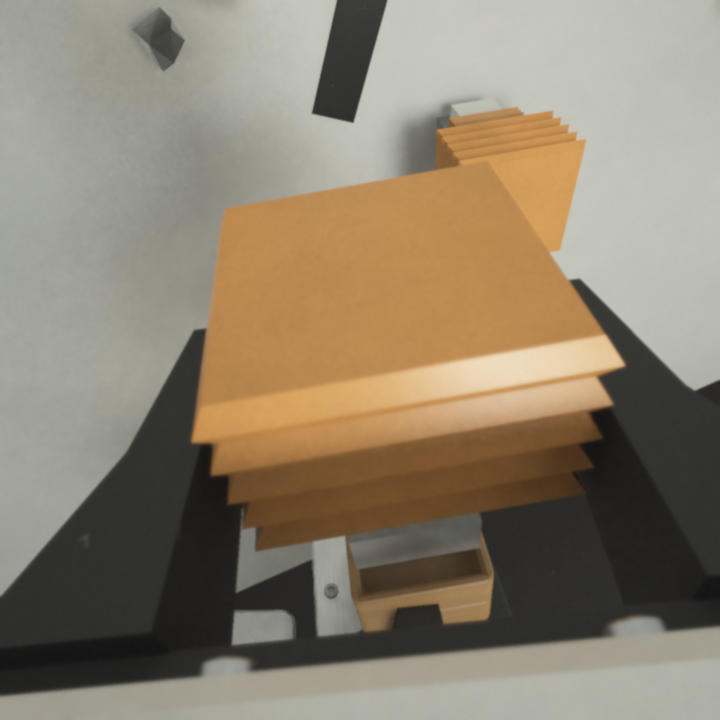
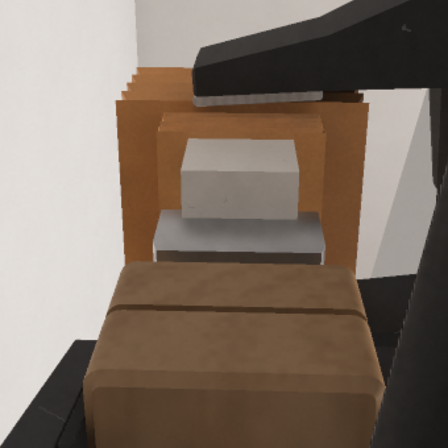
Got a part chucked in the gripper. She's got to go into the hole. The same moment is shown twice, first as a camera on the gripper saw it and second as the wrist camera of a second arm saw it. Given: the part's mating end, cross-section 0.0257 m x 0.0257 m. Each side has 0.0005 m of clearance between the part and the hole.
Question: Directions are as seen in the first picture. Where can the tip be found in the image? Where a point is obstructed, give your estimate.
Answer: (407, 506)

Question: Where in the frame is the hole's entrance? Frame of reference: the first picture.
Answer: (410, 526)

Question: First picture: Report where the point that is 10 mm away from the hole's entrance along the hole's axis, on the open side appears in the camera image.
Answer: (407, 504)

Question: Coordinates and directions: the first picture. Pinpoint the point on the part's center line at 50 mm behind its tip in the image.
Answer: (386, 345)

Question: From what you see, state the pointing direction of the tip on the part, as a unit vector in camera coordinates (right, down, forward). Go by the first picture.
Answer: [0.13, 0.70, 0.70]

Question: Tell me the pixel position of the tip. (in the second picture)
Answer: (237, 321)

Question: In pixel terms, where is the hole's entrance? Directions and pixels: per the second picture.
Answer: (236, 359)

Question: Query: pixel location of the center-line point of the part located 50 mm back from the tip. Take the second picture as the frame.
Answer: (240, 190)

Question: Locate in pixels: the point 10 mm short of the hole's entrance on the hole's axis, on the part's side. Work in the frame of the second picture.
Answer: (237, 318)

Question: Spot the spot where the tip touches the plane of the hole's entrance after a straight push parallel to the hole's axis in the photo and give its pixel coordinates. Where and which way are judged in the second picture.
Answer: (236, 359)

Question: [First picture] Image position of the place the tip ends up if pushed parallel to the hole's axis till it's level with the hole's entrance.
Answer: (410, 526)

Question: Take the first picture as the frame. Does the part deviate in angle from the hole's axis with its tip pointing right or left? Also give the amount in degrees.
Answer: 0°

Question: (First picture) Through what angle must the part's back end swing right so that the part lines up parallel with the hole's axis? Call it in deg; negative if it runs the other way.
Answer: 0

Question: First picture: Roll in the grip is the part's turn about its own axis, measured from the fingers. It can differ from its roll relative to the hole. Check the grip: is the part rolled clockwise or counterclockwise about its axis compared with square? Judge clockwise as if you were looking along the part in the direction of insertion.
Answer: counterclockwise

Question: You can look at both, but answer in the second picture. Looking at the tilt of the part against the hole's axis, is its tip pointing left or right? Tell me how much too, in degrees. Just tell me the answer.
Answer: 0°
